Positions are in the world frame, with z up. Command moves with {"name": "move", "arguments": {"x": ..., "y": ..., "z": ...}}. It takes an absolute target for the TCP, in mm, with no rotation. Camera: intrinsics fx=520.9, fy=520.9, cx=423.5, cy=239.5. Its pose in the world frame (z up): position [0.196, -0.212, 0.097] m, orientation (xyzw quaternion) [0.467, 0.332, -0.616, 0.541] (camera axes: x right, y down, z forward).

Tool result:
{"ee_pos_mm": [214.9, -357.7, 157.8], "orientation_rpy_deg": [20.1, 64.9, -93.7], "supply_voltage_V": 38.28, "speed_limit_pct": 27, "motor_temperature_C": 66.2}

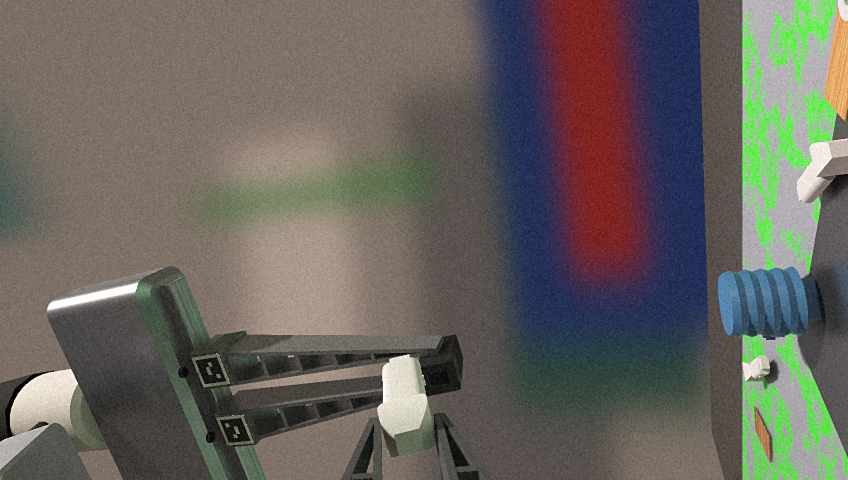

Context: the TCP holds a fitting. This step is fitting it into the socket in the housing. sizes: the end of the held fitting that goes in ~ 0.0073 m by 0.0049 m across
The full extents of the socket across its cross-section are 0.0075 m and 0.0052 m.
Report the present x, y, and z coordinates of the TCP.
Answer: [214.9, -357.7, 157.8]
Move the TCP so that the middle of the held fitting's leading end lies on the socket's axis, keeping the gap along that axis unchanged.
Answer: {"name": "move", "arguments": {"x": 224.9, "y": -365.4, "z": 146.9}}
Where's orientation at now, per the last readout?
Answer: [20.1, 64.9, -93.7]
